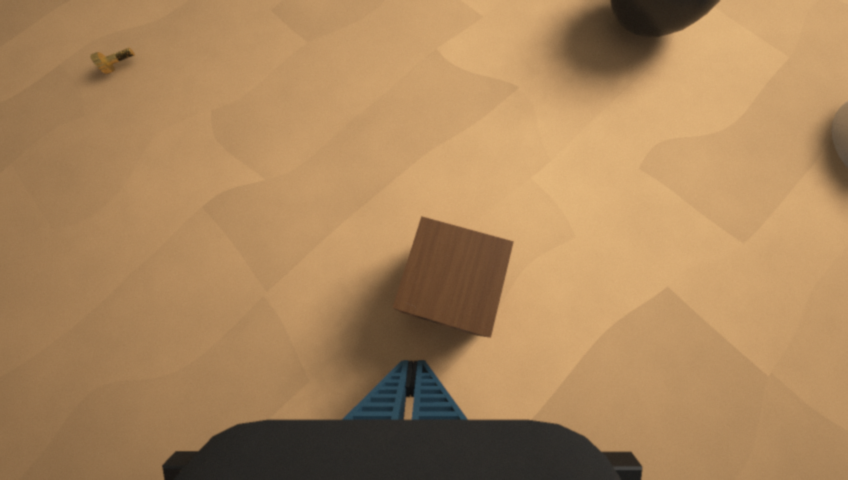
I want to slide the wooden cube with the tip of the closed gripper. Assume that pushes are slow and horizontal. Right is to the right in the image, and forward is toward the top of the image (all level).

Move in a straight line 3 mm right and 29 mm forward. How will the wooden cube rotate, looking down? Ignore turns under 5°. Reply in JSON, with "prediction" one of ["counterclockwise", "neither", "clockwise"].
{"prediction": "clockwise"}

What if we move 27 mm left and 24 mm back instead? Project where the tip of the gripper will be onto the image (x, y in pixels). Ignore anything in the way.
[354, 420]
